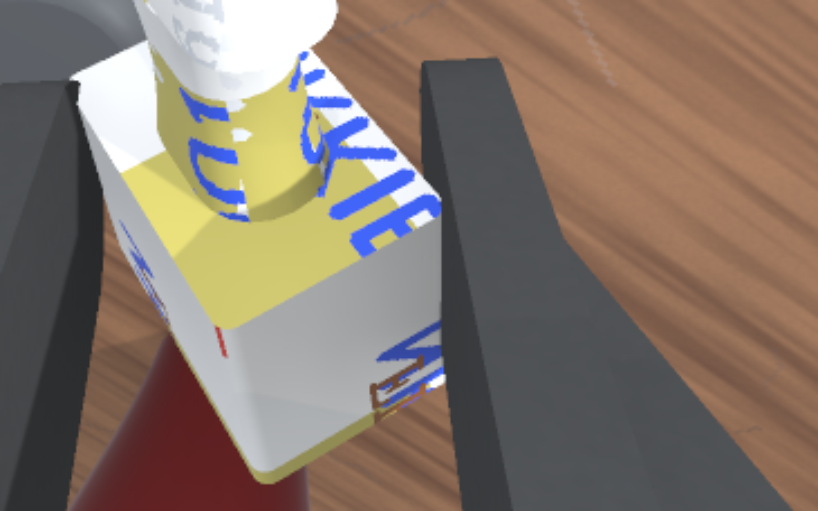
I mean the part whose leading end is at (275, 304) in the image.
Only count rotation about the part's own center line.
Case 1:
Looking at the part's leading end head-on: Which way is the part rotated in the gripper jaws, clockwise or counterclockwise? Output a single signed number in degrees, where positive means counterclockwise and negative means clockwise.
-29
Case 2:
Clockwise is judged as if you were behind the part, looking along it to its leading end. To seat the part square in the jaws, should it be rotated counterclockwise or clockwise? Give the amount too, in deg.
29° clockwise
